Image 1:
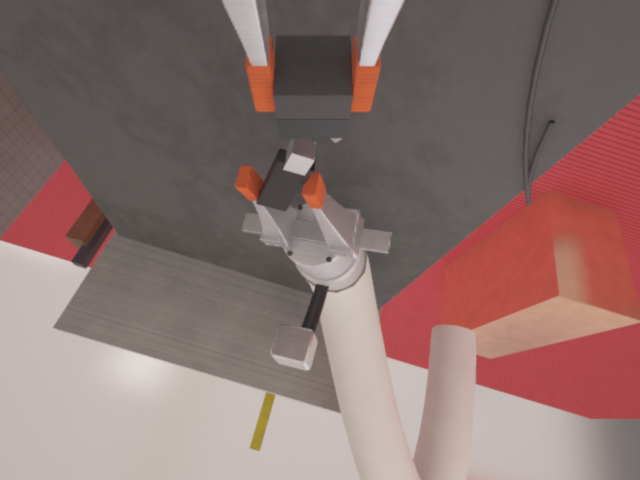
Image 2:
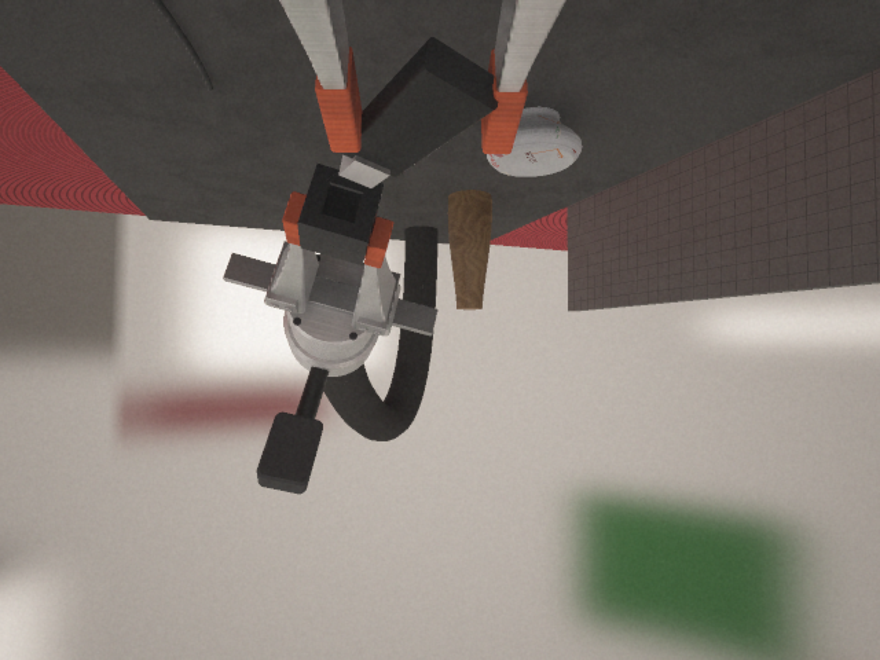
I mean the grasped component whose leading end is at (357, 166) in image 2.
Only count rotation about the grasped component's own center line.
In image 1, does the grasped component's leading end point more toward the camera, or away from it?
Toward

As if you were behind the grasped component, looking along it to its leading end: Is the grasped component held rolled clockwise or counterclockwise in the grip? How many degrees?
Clockwise, 11°

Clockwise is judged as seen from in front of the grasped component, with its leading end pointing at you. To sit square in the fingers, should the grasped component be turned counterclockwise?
No

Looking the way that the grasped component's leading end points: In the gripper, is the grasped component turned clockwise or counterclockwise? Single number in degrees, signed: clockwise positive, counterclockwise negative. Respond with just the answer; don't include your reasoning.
11
